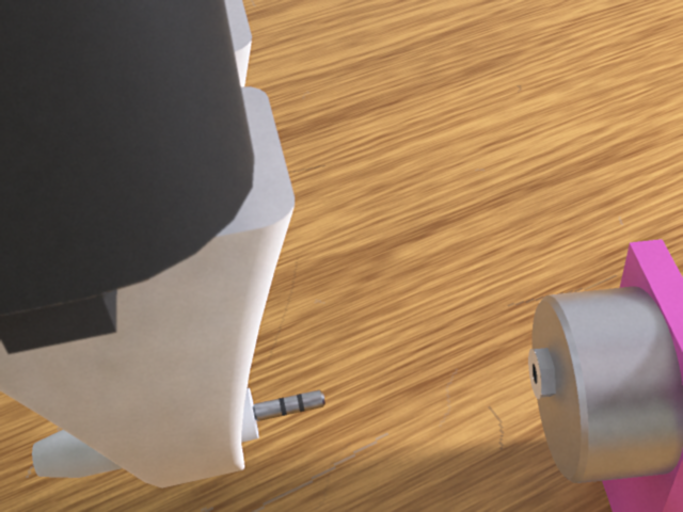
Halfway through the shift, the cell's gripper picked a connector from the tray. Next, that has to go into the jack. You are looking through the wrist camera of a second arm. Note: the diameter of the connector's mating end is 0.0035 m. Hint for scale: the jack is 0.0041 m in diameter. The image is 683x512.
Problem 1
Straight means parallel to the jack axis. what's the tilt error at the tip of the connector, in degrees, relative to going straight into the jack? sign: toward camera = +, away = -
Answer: -5°
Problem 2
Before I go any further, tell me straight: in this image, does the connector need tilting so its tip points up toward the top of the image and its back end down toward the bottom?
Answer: No
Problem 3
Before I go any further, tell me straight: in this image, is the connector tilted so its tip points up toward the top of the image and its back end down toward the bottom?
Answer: Yes
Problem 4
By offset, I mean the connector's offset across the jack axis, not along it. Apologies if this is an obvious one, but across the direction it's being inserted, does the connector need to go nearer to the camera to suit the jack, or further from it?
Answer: nearer
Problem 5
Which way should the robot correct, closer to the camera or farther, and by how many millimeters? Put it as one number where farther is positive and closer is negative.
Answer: -2.0 mm
